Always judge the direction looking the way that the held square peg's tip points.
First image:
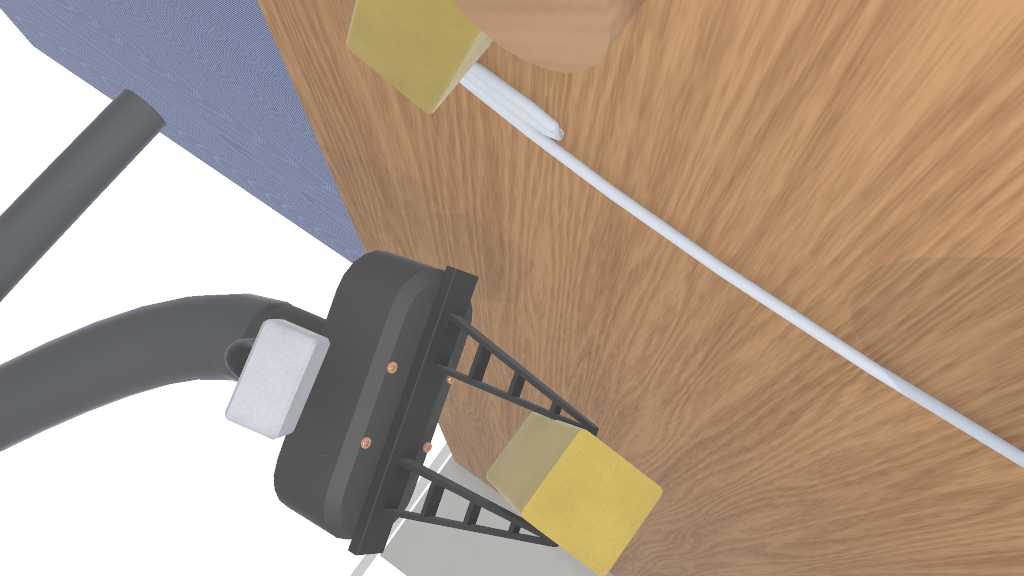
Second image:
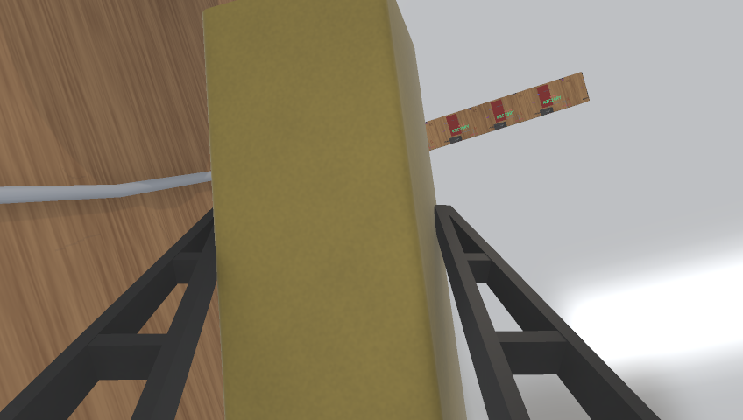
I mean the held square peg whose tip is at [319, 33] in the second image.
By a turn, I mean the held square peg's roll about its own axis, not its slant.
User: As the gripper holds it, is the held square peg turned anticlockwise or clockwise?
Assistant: Anticlockwise
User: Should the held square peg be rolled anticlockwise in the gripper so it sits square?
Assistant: No
